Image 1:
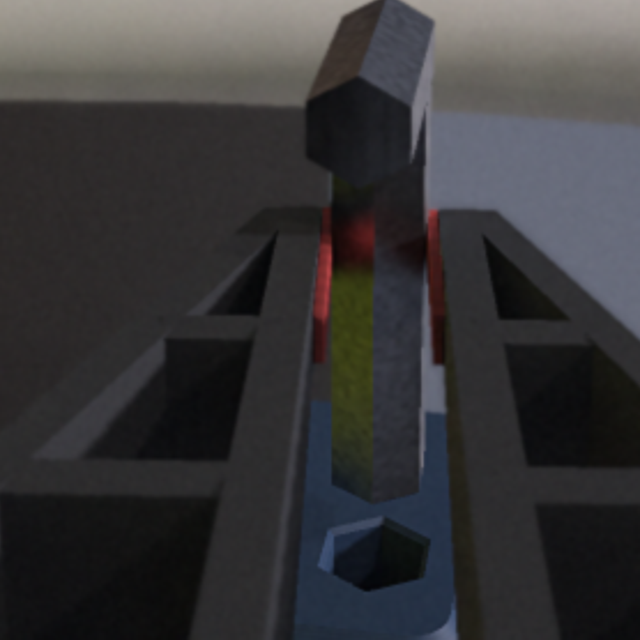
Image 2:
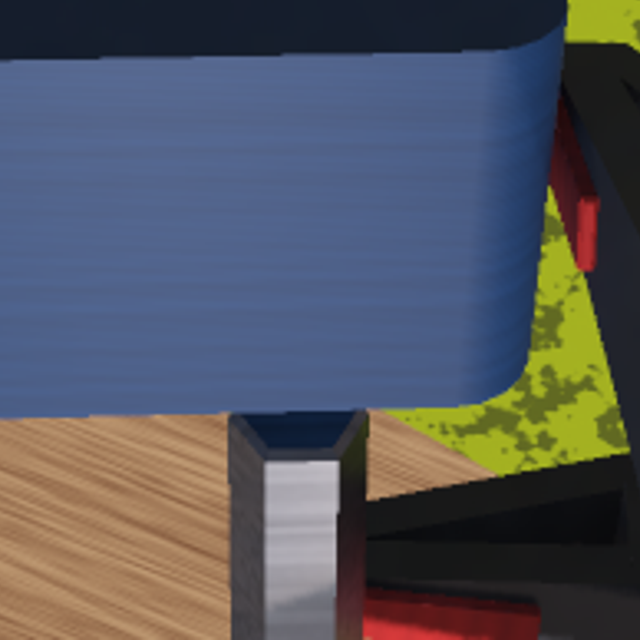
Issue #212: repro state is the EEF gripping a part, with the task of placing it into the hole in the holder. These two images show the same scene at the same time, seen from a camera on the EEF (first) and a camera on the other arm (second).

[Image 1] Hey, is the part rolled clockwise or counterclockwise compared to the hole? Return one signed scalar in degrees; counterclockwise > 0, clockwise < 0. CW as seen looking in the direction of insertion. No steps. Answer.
+1

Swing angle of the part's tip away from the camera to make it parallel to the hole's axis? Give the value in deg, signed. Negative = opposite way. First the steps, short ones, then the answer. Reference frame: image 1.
If it were straight, the part would be seen about 55° from end-on
It's seen about 54° from end-on
Its rear end leans 55 - 54 = 1° closer to the camera, so its tip points farther from the camera
Answer: -1

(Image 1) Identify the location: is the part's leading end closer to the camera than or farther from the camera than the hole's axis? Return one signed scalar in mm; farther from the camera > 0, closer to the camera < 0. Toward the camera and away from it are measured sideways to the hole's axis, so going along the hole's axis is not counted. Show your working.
Image 1: tip at (378, 478), hole at (375, 552)
Image 2: tip at (298, 408), hole at (313, 317)
Let g be the gap along the axis, d the offset away from image 1's camera, and s the offset to the right in image 1
s ≈ 0.2 mm
In image 1 it looks 6.2 mm out along the axis: 0.79 g + 0.61 d = 6.2
In image 2 it looks -0.7 mm across the axis (right is positive): -1.0 d - 0.02 s = -0.7
Solving: g = 7.3 mm, d = 0.7 mm
Answer: +0.7
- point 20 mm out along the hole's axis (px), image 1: (376, 353)
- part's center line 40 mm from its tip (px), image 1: (381, 47)
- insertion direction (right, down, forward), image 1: [0.00, 0.94, 0.34]
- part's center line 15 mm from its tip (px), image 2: (297, 579)
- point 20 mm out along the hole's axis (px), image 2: (303, 553)
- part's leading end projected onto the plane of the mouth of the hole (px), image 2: (302, 319)
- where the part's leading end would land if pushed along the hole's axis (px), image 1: (377, 547)
